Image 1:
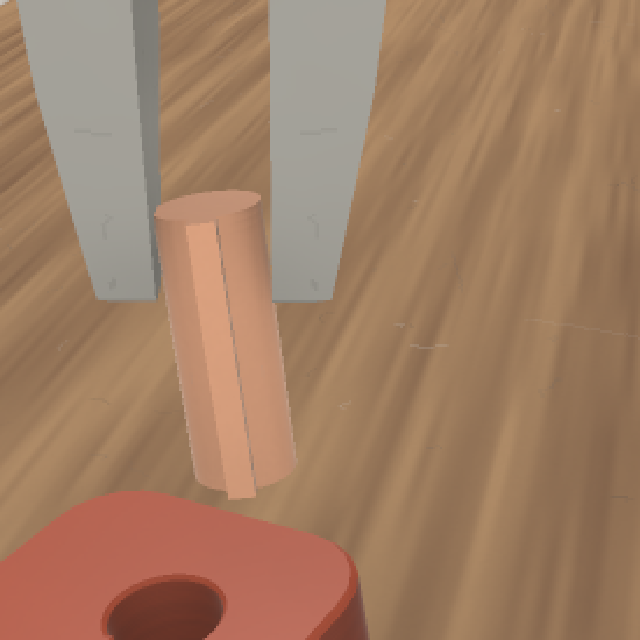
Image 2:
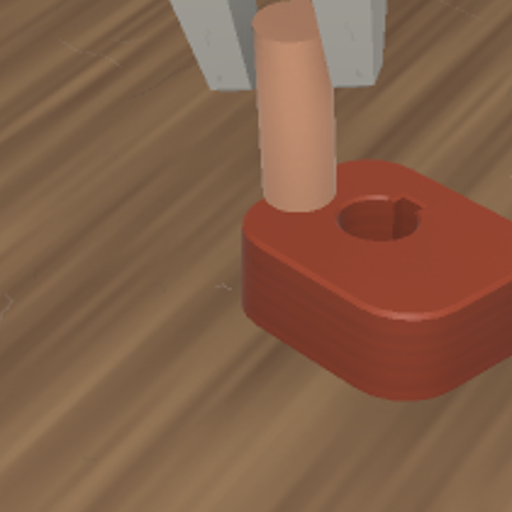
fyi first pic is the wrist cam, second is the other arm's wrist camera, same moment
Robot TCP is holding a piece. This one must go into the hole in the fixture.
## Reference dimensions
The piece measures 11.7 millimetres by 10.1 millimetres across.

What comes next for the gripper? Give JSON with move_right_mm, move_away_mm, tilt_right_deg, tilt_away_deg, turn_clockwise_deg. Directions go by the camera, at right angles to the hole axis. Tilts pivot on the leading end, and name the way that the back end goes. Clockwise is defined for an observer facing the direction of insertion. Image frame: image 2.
{"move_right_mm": 11.0, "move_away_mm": 8.3, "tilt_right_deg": 3, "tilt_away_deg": 6, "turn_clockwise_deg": 34}

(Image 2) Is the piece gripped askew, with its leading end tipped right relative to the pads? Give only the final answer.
no
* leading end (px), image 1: (245, 467)
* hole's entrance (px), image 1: (163, 613)
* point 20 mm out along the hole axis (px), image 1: (116, 439)
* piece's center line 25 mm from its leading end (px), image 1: (209, 223)
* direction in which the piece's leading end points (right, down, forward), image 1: [0.12, 0.95, 0.28]
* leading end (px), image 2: (299, 190)
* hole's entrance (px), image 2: (377, 217)
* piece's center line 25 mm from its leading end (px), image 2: (292, 33)
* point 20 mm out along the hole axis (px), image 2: (384, 92)
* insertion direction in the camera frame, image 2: [0.00, 0.83, 0.56]
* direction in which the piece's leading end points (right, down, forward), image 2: [0.06, 0.76, 0.64]
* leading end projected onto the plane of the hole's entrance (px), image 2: (298, 246)
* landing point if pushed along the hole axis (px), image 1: (261, 540)
